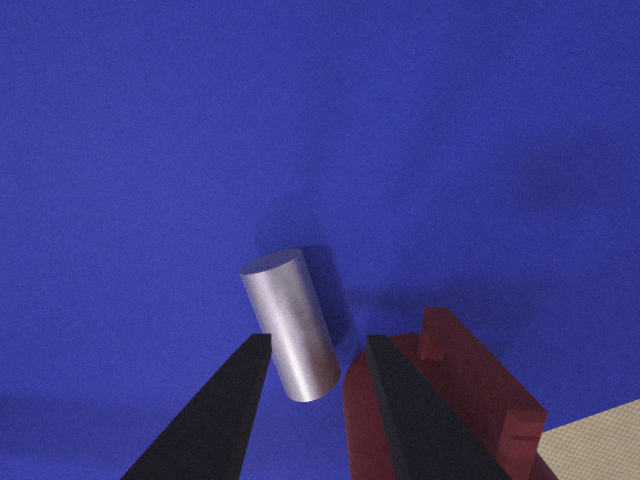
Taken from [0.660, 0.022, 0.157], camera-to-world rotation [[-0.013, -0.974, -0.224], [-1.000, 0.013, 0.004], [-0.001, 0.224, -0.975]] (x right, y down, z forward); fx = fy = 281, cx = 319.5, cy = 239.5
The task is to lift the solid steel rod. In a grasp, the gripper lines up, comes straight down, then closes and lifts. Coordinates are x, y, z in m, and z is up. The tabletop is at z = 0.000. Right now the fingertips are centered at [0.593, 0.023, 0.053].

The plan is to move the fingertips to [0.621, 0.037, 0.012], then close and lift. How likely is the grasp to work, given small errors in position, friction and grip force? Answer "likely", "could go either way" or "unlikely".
unlikely
